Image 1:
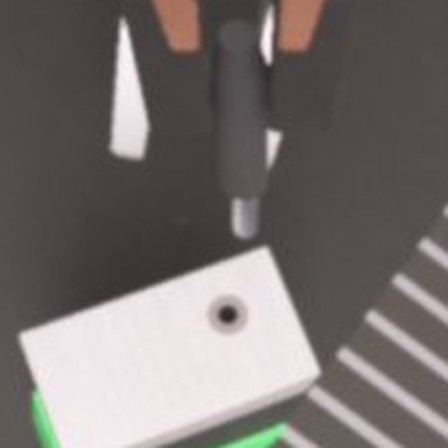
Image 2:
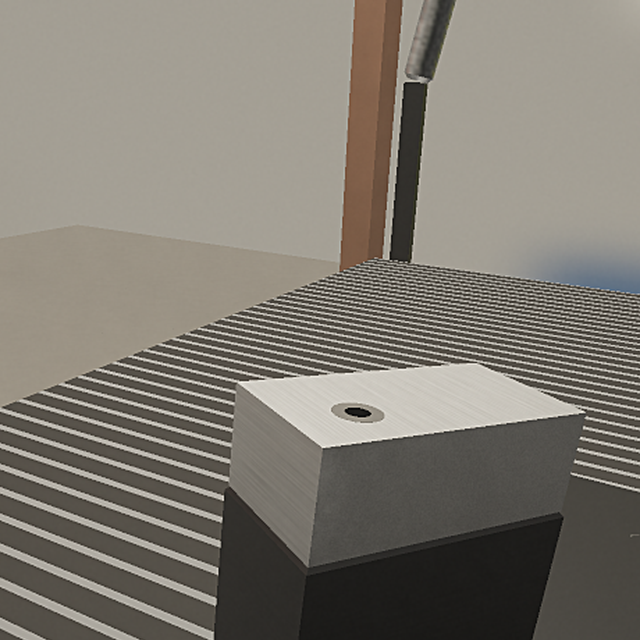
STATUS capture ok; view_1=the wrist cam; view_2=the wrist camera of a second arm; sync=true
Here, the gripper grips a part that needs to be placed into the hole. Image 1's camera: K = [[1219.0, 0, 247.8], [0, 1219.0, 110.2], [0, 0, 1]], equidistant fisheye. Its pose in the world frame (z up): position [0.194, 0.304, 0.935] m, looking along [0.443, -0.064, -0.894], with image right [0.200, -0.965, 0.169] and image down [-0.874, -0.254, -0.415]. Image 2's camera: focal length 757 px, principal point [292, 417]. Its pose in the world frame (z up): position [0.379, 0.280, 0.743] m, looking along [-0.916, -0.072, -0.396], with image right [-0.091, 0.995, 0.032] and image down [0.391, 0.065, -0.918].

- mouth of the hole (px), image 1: [227, 314]
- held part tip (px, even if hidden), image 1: [246, 228]
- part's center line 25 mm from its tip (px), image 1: [243, 156]
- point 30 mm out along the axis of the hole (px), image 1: [241, 275]
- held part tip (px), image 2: [417, 80]
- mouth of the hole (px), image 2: [357, 412]
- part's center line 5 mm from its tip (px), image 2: [428, 39]
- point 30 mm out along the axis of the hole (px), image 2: [384, 221]
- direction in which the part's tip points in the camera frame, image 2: [-0.22, 0.86, 0.46]
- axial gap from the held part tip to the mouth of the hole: 48.8 mm
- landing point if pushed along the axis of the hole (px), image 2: [368, 420]
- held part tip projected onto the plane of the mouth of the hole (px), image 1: [222, 300]
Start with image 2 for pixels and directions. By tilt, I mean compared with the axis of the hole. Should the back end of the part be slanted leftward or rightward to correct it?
It should be slanted leftward.
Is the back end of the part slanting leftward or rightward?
It slants rightward.
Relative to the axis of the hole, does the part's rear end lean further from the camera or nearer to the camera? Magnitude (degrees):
6° nearer
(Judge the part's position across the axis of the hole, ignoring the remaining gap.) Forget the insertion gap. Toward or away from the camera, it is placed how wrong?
Too much toward the camera
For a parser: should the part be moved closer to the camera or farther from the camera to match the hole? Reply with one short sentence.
It should be moved farther from the camera.
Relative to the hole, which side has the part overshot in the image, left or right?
Right
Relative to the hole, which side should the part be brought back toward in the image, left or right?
Left
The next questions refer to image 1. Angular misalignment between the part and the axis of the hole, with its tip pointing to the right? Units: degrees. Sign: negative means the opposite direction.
6
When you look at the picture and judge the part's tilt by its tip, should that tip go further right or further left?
The tip should go further left.
